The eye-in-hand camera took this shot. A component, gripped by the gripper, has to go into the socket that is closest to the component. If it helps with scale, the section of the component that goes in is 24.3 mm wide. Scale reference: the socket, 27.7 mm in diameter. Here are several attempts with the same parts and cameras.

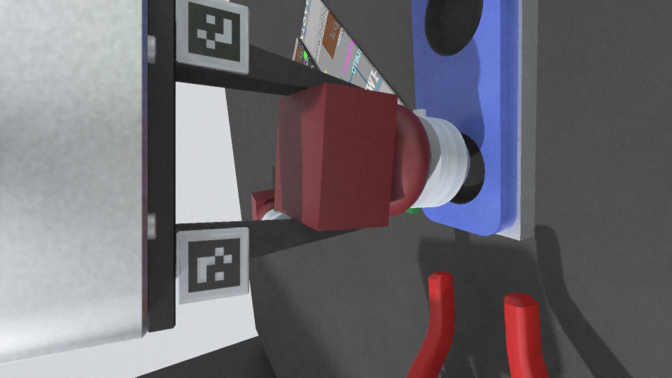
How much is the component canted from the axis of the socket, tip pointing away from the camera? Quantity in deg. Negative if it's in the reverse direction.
5
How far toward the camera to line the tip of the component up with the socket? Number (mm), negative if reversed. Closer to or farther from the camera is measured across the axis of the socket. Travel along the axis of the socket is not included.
-1
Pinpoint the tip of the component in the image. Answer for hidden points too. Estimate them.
(445, 163)
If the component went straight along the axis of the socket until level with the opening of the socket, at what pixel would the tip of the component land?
(456, 162)
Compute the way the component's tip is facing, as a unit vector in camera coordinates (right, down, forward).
[0.87, 0.00, 0.49]

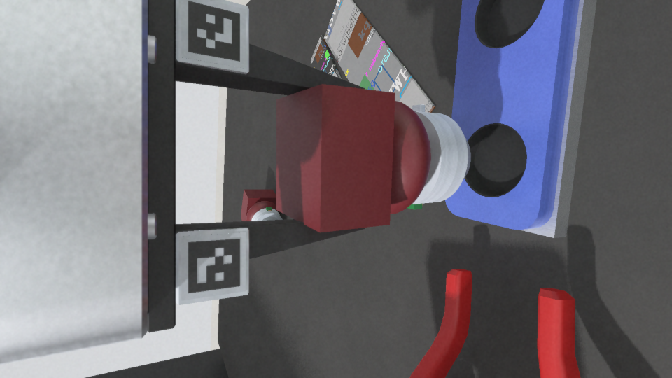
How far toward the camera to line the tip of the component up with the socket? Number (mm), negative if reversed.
7
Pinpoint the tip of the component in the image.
(446, 158)
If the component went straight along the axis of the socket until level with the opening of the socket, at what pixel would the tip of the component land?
(476, 160)
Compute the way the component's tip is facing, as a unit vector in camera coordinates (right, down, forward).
[0.88, -0.04, 0.48]

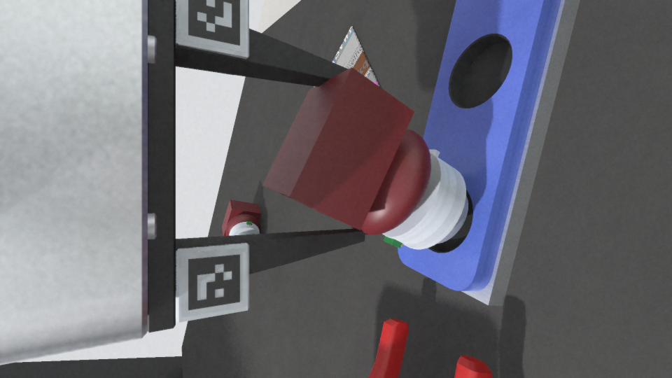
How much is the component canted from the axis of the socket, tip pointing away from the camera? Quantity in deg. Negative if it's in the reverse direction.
-3
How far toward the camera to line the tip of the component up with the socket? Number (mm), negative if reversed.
-4
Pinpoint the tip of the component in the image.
(442, 214)
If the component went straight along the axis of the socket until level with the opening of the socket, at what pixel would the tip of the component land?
(449, 216)
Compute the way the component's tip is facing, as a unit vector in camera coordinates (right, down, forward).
[0.81, 0.42, 0.40]

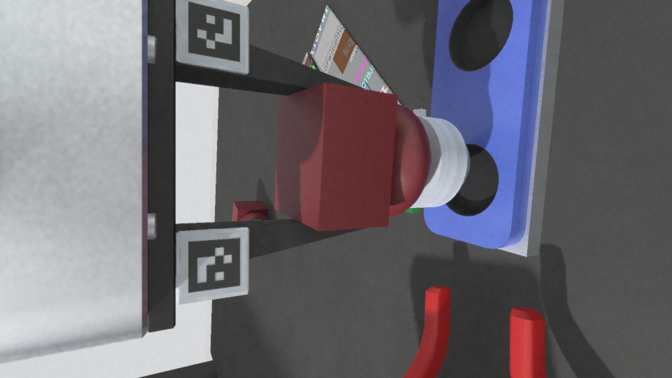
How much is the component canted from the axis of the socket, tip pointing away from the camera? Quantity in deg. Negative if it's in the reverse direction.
0
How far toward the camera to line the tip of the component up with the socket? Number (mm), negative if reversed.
1
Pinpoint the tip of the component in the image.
(445, 163)
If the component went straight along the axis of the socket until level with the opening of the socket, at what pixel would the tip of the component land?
(464, 164)
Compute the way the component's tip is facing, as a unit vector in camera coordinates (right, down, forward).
[0.87, 0.00, 0.49]

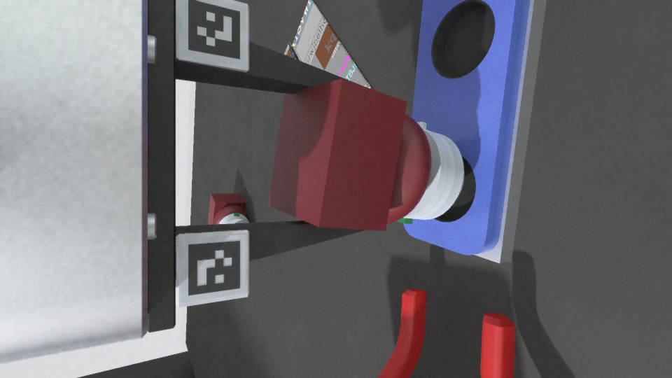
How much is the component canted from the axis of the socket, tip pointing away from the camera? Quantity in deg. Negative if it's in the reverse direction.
1
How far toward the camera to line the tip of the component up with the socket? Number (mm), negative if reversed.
-2
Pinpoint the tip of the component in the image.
(438, 178)
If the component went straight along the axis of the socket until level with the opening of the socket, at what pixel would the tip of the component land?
(447, 179)
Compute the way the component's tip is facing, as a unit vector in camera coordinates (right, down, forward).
[0.83, 0.11, 0.55]

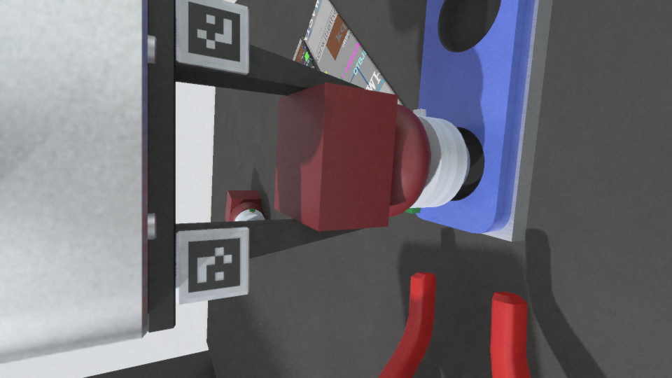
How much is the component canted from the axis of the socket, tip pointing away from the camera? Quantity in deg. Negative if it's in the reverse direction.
0
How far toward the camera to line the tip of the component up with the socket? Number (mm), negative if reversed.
0
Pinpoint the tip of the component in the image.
(445, 163)
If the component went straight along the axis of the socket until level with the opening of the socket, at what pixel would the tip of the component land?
(452, 164)
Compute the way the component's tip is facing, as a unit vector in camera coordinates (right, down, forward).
[0.87, 0.00, 0.49]

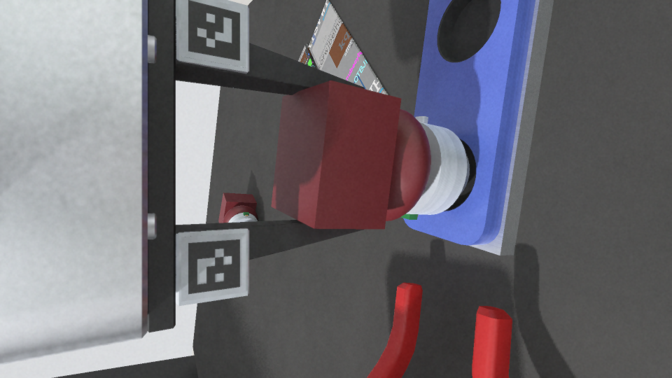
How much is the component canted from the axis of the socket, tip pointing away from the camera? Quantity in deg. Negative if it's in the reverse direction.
0
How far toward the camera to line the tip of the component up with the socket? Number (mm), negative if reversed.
0
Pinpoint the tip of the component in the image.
(444, 172)
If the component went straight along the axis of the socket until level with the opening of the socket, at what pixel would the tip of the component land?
(444, 172)
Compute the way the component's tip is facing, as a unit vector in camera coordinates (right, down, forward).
[0.87, 0.07, 0.50]

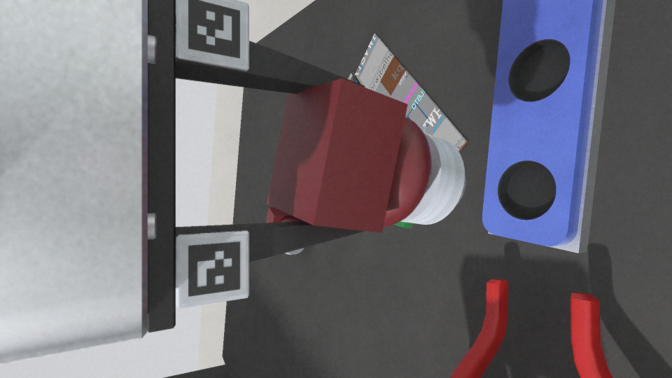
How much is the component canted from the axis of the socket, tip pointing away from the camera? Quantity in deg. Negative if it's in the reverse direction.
2
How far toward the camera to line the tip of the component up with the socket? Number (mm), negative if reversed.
-3
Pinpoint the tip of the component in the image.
(440, 184)
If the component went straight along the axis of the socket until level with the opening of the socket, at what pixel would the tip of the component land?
(529, 190)
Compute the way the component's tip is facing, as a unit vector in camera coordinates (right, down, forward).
[0.84, 0.15, 0.53]
